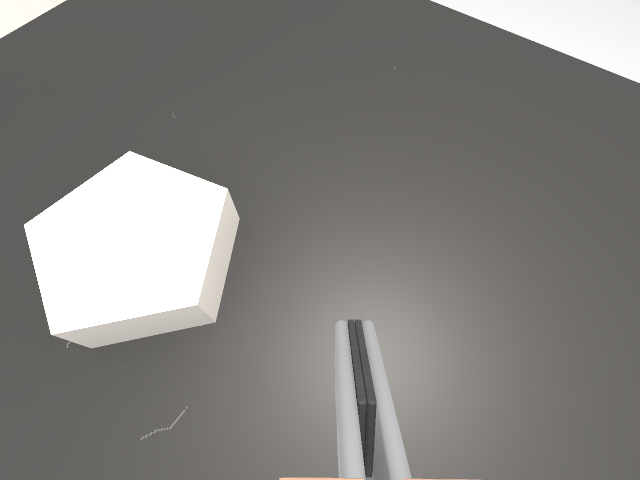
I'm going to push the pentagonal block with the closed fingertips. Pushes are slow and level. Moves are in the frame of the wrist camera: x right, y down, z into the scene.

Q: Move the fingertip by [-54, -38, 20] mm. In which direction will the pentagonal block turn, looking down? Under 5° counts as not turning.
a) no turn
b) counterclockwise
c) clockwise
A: b
